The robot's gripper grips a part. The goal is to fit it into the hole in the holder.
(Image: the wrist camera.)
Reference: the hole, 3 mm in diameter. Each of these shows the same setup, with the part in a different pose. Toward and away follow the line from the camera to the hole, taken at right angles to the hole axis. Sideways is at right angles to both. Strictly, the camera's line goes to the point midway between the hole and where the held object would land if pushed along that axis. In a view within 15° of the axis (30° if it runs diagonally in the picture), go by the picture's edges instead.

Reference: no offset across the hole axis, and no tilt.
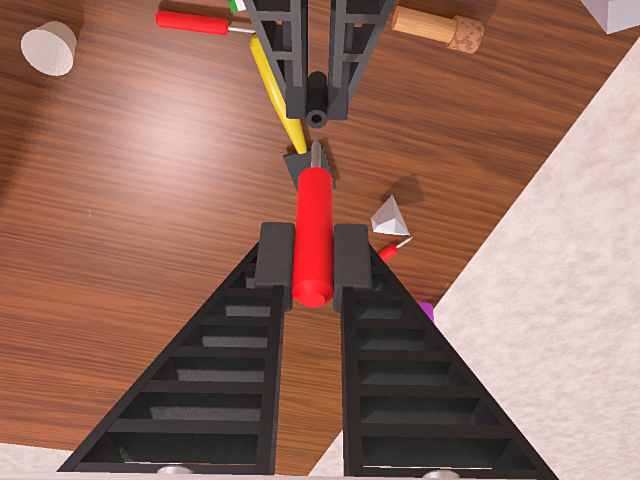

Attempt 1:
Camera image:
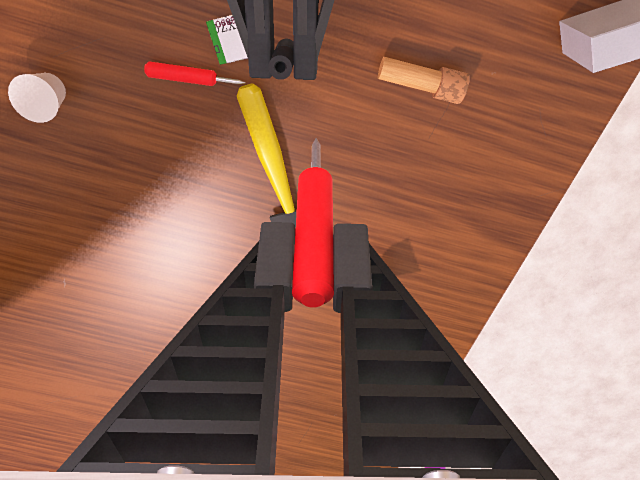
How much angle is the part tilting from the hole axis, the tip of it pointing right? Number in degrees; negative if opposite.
-4

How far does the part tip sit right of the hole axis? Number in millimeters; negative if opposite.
13.9

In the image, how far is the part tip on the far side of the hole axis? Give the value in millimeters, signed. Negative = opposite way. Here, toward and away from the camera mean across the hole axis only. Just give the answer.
17.4

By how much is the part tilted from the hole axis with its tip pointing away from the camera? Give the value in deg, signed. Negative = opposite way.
-14
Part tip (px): [316, 138]
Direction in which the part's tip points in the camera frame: [0.01, -0.72, 0.70]

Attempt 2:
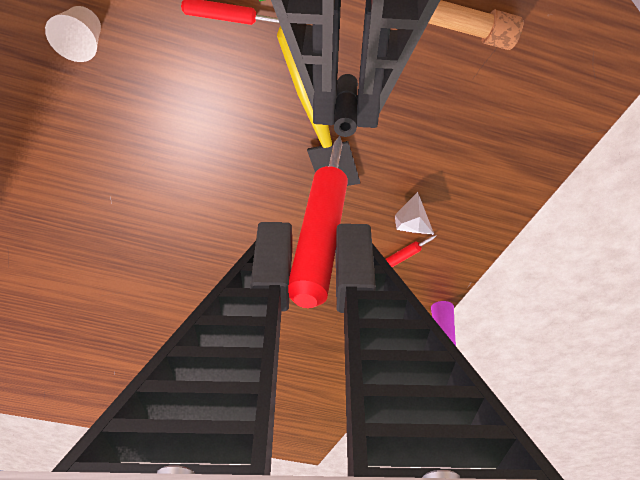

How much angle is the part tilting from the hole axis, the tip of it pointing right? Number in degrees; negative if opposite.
5

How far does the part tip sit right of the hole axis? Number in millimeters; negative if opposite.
-1.5

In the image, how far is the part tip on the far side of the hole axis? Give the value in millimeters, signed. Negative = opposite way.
2.6

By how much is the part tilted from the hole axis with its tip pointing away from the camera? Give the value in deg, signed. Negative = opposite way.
0
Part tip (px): [339, 136]
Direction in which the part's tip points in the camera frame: [0.15, -0.73, 0.67]

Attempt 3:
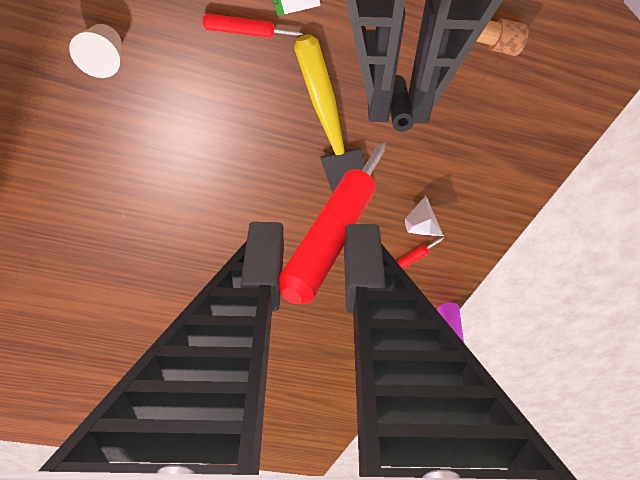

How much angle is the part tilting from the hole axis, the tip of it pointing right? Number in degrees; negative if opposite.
24

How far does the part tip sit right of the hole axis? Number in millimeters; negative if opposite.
-6.2

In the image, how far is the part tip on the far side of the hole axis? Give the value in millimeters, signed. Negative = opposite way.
-5.1
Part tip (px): [384, 142]
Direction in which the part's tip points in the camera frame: [0.42, -0.67, 0.61]

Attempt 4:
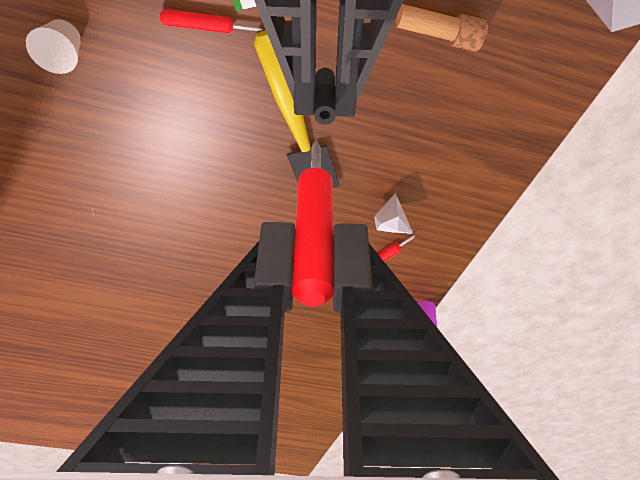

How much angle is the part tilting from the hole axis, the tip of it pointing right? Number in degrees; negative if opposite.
0

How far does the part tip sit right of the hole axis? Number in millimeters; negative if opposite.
-2.5

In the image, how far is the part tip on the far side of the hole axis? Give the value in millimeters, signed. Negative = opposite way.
1.3

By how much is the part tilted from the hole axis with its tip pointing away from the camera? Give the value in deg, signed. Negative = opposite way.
1
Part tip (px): [316, 140]
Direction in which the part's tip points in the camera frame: [0.01, -0.71, 0.71]

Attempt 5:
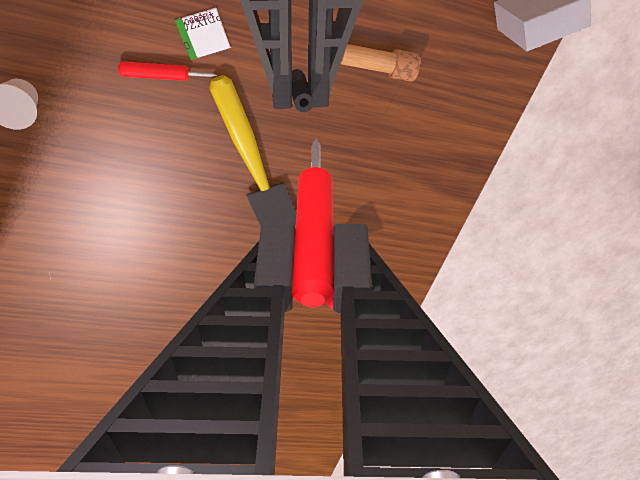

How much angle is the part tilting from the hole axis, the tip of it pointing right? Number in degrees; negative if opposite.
11

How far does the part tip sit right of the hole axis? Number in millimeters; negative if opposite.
0.4

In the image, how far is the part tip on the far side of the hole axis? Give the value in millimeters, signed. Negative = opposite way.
-1.4

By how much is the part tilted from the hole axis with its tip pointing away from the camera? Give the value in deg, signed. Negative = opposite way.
-6
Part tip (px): [316, 138]
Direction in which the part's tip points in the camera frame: [0.01, -0.72, 0.70]

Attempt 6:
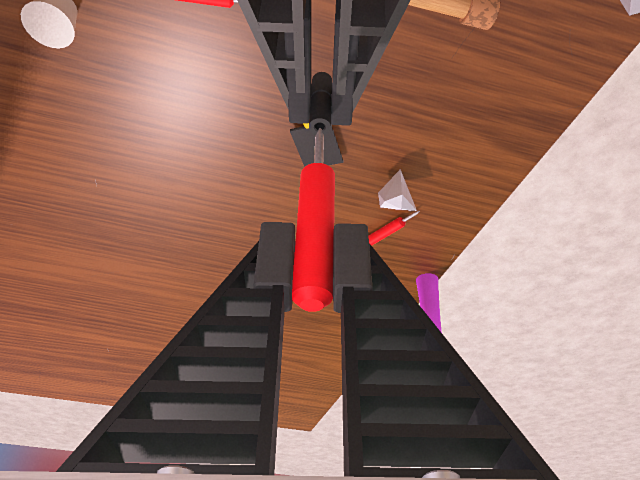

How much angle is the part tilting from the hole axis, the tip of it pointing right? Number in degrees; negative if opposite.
0

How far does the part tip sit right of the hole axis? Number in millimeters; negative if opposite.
0.1

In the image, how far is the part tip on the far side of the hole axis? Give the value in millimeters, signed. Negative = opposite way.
-3.7

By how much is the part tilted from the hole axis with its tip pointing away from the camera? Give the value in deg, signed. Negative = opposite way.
0
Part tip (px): [320, 128]
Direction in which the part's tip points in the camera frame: [0.03, -0.78, 0.63]

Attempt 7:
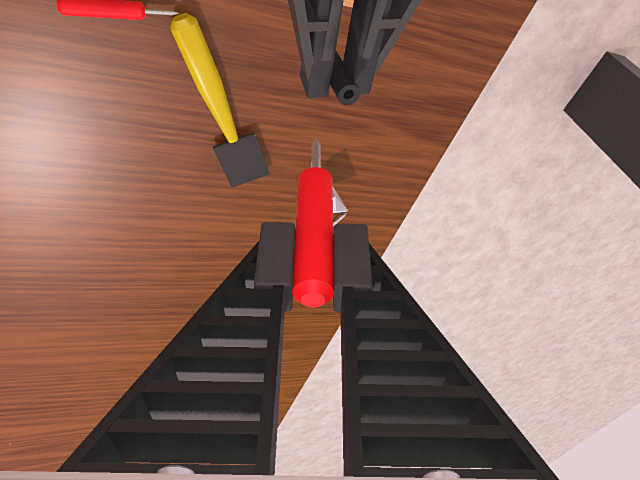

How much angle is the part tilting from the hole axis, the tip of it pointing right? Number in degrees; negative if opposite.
14

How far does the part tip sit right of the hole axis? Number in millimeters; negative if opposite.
-14.1

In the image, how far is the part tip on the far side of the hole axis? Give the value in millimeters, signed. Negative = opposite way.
6.7

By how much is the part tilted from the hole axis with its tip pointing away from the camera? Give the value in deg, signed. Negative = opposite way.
9
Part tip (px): [316, 138]
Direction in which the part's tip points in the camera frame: [0.01, -0.72, 0.70]
